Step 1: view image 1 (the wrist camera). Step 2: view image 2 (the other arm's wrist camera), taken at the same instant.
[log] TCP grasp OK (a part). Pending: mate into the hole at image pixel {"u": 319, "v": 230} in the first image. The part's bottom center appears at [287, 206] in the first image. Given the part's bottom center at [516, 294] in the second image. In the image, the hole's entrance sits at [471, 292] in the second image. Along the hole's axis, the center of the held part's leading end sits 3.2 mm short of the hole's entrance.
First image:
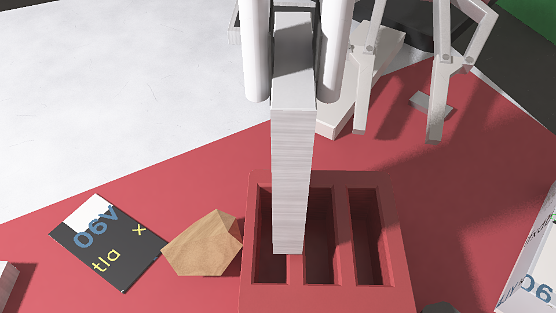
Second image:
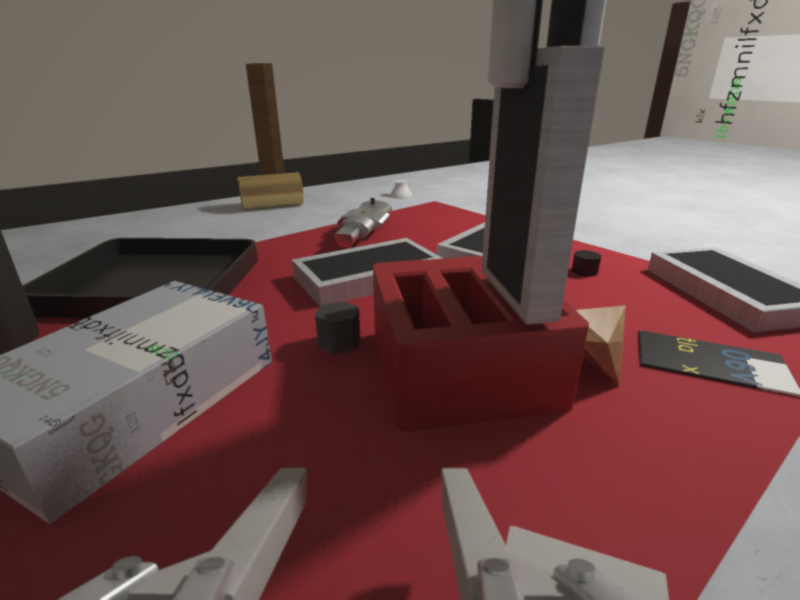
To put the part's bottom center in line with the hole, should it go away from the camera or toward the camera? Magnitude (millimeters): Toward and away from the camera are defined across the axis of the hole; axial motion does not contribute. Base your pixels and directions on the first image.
10 mm toward

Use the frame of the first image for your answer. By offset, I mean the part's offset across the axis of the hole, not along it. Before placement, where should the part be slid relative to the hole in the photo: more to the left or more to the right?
It should be slid more to the right.
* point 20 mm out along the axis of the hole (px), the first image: [323, 208]
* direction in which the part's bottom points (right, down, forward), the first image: [0.00, 0.64, 0.77]
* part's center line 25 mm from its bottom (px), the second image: [522, 239]
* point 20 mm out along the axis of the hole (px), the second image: [474, 250]
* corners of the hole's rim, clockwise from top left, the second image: [440, 270], [469, 268], [509, 319], [474, 322]
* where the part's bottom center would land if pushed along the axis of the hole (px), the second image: [515, 300]
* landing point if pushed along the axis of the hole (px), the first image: [287, 209]
